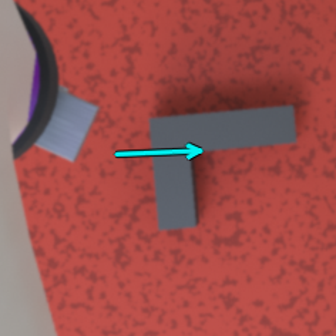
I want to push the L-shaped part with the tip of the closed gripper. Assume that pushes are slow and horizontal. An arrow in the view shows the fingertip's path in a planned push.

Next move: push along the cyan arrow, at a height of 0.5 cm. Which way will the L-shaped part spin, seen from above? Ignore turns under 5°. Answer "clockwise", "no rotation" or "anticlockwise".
no rotation
